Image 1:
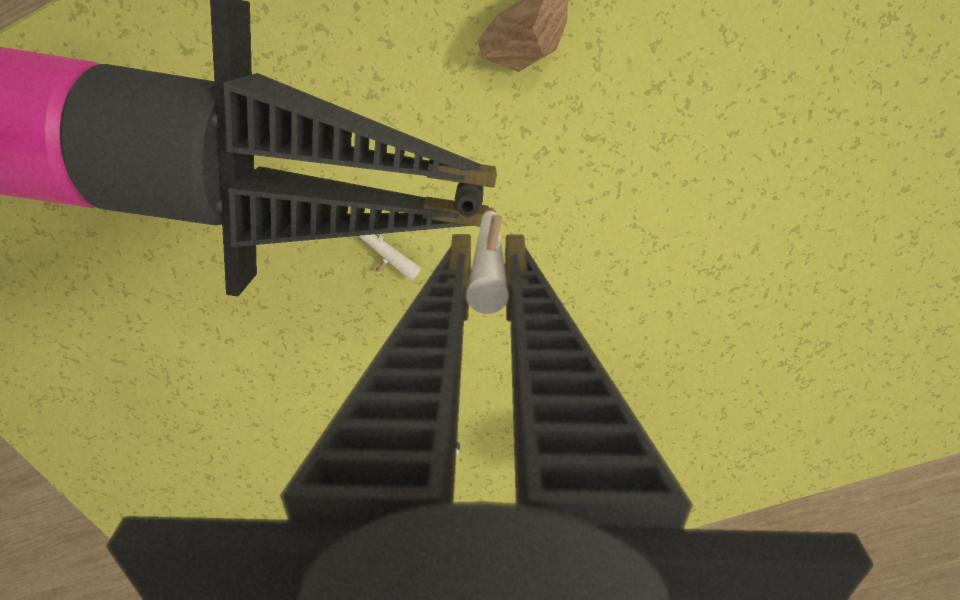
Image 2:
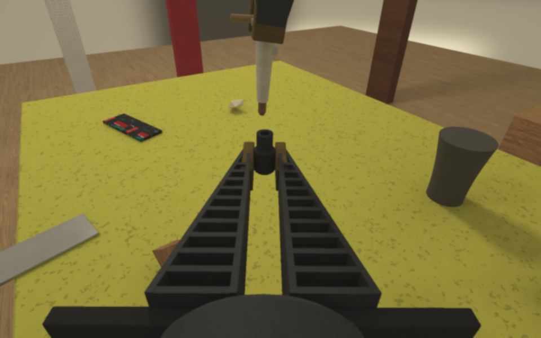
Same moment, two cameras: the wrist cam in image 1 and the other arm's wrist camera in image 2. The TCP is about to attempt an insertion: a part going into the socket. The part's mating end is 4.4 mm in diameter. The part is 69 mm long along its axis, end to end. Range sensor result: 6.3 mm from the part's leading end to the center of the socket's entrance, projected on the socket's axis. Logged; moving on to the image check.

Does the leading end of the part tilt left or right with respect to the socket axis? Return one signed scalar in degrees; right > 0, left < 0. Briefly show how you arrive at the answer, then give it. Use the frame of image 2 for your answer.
Leading end at (261, 114)
30 mm back along its center line: (264, 57)
If it were straight, that would be at (262, 57)
The difference has a component of 2.4 px right
At about 2.08 px/mm, that's 2.4 / 2.08 = 1.2 mm
Its tail end leans asin(1.2 / 30) = 2° that way, so its leading end points left
Final answer: -2
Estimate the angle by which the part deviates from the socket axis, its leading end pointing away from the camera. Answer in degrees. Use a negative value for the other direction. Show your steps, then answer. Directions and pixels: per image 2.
If it were straight, the part would be seen about 64° from end-on
It's seen about 64° from end-on
Its tail end leans 64 - 64 = 0°
Final answer: 0
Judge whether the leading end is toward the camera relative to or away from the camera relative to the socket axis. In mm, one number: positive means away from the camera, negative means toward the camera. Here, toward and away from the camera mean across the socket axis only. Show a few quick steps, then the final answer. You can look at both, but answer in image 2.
Image 2: leading end at (261, 114), socket at (264, 133)
Image 1: leading end at (490, 211), socket at (467, 206)
Let g be the gap along the axis, d the offset away from image 2's camera, and s the offset to the right in image 2
s ≈ -1.6 mm
In image 2 it looks 9.9 mm out along the axis: 0.87 g + 0.49 d = 9.9
In image 1 it looks 9.0 mm across the axis (right is positive): 1.0 d - 0.01 s = 9.0
Solving: g = 6.3 mm, d = 9.0 mm
Final answer: 9.0
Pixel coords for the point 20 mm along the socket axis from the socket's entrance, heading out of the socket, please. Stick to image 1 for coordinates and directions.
(465, 223)
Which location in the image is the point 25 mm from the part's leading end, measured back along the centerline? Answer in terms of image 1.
(489, 235)
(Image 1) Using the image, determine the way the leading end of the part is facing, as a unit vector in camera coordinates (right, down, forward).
[0.04, -0.49, 0.87]
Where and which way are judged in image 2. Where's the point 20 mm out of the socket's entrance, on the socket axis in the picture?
(265, 97)
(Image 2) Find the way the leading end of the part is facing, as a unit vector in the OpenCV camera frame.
[-0.05, 0.81, 0.58]
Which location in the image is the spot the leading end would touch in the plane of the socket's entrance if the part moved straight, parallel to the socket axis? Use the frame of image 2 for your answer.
(261, 125)
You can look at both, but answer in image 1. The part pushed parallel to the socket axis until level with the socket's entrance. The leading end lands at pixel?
(490, 206)
